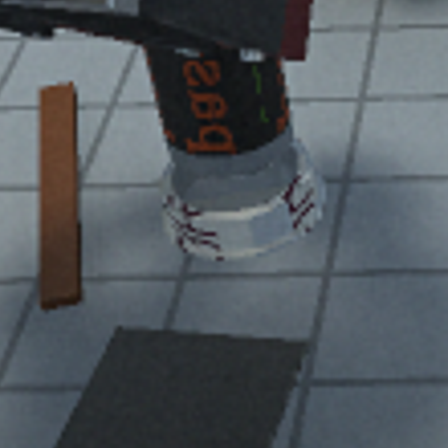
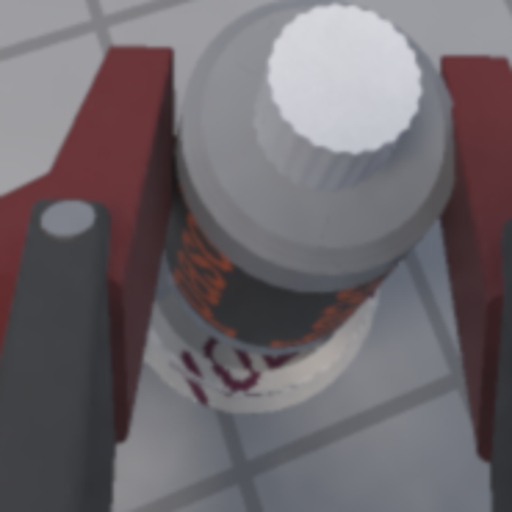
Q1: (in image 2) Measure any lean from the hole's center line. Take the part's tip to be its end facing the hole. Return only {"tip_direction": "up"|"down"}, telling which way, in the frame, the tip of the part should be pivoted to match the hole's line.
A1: {"tip_direction": "up"}

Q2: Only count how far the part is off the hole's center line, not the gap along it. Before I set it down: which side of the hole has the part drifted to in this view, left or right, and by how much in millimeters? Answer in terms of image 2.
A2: Right, 0.8 millimeters
